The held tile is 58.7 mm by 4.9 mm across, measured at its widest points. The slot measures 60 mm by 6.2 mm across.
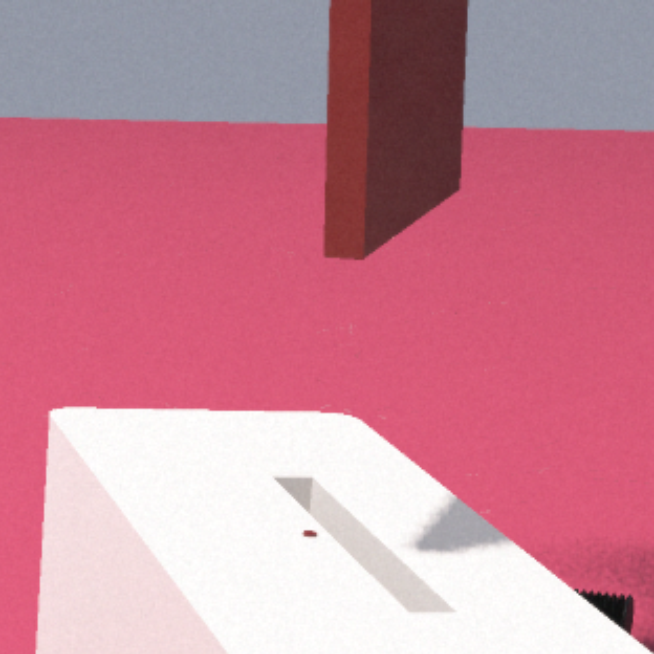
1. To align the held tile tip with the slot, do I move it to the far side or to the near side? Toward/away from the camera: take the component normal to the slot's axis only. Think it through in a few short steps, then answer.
Tip at [398, 220], slot at [357, 535]
Gap along the axis ≈ 38.9 mm
Pushed straight in, it lands at [368, 507]
Its miss has a component of 28.6 px to the far side
Scale that way ≈ 2.06 px/mm
Offset = 28.6 / 2.06 = 13.9 mm
So: Near side
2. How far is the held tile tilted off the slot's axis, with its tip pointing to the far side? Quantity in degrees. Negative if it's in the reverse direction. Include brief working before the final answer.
If it were straight, the held tile would be seen about 82° from end-on
It's seen about 81° from end-on
Its back end leans 82 - 81 = 1° to the near side, so its tip points to the far side
So: 1
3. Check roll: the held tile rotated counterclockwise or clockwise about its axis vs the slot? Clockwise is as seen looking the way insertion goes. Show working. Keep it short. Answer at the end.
Across its tip, its midline runs from [379, 219] to [416, 222]
Matched to the slot, that would run from [380, 221] to [415, 220]
So it's rolled about 32° clockwise
So: Clockwise
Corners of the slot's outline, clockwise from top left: [271, 472], [313, 473], [461, 610], [412, 611]
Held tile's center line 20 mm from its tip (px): [403, 64]
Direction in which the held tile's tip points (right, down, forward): [-0.02, 0.95, 0.31]
